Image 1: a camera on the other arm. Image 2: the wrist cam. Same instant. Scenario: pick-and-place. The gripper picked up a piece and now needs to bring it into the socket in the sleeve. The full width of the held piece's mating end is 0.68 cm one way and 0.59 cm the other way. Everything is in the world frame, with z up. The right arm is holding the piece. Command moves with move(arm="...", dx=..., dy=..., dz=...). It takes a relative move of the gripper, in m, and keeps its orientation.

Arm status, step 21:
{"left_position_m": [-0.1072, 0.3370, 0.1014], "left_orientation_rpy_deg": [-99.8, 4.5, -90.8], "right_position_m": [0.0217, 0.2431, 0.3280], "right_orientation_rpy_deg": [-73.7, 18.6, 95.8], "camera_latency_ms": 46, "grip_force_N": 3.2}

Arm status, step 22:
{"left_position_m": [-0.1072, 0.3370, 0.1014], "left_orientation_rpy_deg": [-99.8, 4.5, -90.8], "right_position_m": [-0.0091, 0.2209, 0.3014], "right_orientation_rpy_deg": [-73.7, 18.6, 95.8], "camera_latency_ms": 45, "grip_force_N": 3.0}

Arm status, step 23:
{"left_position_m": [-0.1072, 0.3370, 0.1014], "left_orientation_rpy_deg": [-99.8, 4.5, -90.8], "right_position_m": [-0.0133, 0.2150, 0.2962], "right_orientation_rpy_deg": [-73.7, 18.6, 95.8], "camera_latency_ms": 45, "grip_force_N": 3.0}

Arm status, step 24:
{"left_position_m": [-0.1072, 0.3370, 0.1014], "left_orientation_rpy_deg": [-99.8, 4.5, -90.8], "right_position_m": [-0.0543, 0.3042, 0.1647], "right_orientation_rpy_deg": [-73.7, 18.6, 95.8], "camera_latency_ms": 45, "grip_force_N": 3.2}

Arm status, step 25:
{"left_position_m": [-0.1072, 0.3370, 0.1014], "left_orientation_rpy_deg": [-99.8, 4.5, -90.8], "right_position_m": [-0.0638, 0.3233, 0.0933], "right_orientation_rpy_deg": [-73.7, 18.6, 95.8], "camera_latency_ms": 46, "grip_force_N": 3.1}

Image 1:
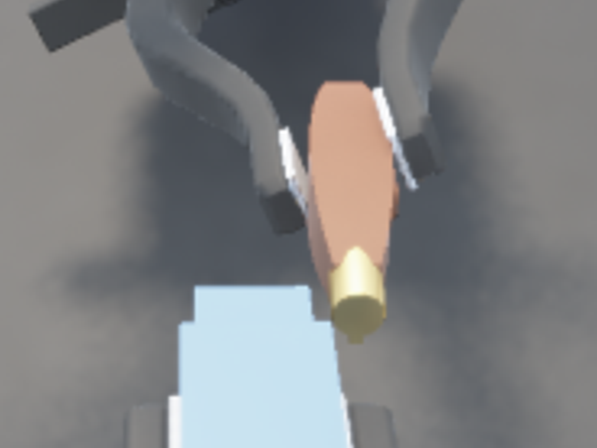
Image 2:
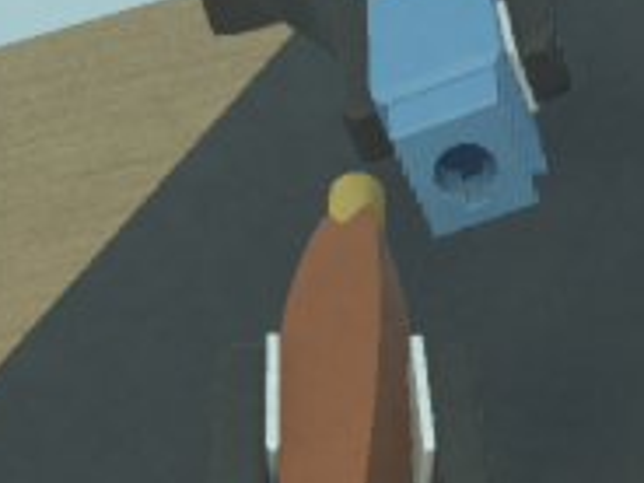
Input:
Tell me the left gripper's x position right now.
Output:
-0.1072 m

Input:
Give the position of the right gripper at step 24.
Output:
[-0.0543, 0.3042, 0.1647]
